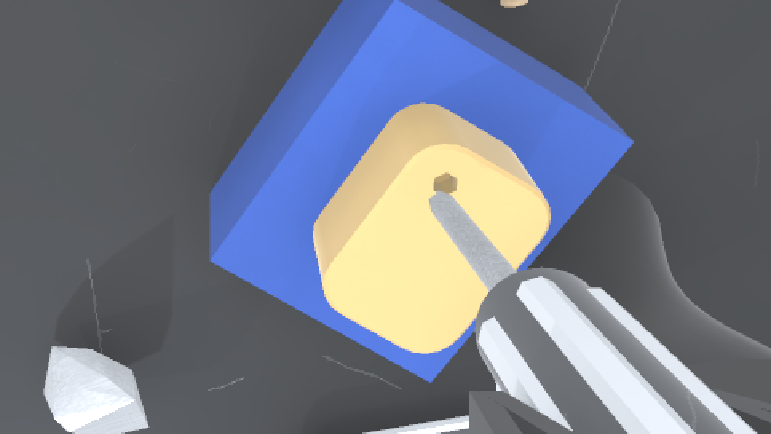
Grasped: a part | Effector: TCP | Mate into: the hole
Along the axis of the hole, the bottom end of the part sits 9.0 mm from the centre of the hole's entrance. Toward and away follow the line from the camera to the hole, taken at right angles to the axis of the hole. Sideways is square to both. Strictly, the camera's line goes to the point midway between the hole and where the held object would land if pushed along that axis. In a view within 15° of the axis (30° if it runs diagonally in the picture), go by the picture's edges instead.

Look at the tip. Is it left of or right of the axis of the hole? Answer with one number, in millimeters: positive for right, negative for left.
-3

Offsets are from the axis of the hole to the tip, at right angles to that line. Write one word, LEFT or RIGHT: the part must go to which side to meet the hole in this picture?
RIGHT

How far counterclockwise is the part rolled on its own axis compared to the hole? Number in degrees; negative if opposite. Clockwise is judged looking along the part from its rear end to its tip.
14

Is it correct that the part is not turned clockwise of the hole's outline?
Yes

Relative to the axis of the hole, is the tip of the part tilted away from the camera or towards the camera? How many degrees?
away, 12°
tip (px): (440, 202)
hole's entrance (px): (445, 184)
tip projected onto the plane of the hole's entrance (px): (432, 185)
